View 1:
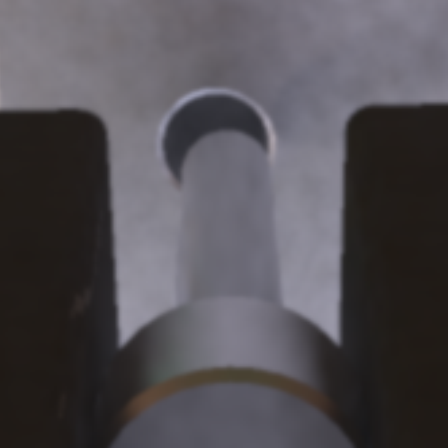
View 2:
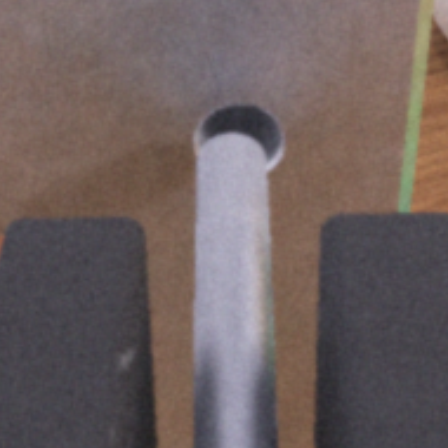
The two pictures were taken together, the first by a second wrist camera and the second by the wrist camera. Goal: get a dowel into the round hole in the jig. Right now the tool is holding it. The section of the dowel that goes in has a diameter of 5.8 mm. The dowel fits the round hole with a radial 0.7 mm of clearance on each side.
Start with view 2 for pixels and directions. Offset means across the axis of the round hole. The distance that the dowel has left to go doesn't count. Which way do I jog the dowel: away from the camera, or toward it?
away
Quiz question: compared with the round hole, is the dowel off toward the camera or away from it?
Toward it
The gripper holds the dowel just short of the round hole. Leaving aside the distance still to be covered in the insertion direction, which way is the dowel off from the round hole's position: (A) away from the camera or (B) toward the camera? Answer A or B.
B
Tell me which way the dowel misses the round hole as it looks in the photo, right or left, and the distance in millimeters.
Left, 0.7 millimeters
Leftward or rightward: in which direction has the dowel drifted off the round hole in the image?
Leftward
